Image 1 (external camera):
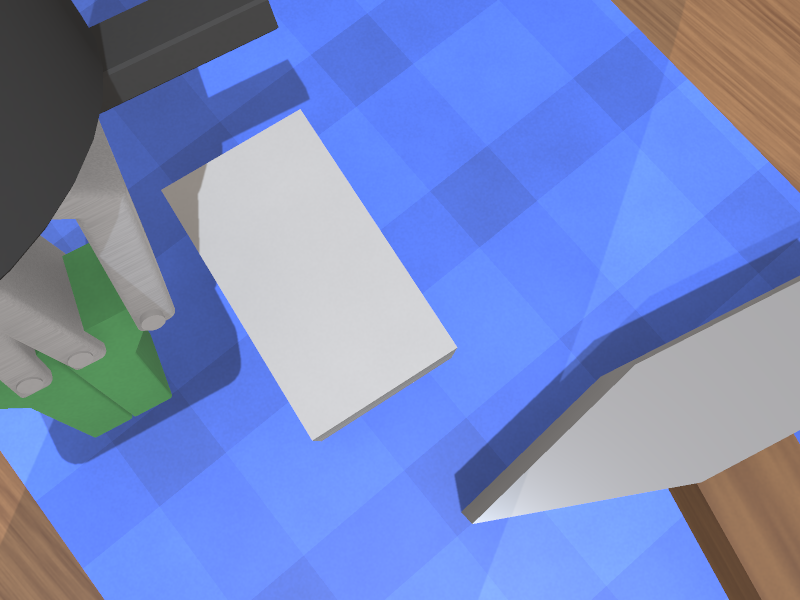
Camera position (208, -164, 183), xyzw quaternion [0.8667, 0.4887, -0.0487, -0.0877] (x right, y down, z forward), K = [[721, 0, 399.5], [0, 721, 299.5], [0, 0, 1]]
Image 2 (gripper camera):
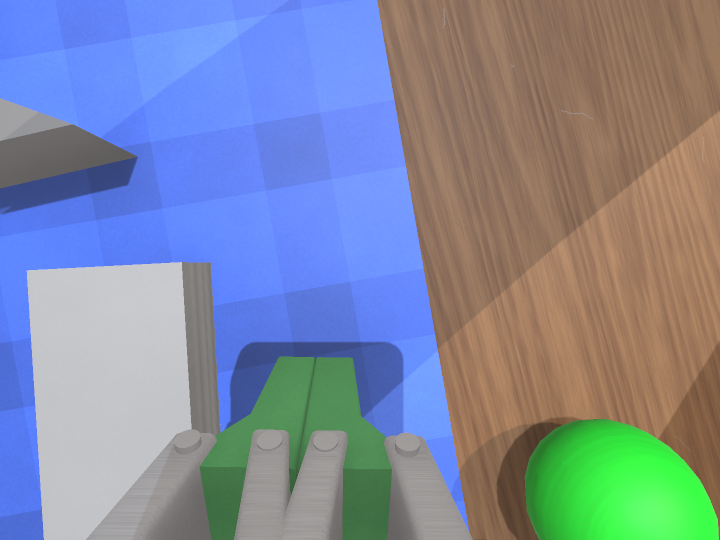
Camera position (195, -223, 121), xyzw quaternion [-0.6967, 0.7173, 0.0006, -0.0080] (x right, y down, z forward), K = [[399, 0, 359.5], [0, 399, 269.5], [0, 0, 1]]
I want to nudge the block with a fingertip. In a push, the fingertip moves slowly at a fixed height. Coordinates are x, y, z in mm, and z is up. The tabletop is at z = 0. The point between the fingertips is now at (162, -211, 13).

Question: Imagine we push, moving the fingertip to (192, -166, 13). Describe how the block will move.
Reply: It slides, and turns counterclockwise by about 35° (seen from above).

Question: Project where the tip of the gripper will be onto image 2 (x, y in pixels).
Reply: (143, 280)

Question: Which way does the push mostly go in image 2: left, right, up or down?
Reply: left

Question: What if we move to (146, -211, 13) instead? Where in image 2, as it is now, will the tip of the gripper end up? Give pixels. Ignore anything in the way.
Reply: (318, 447)

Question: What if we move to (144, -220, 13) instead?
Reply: (349, 454)

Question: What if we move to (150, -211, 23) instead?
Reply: (314, 446)

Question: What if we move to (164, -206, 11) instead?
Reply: (297, 379)
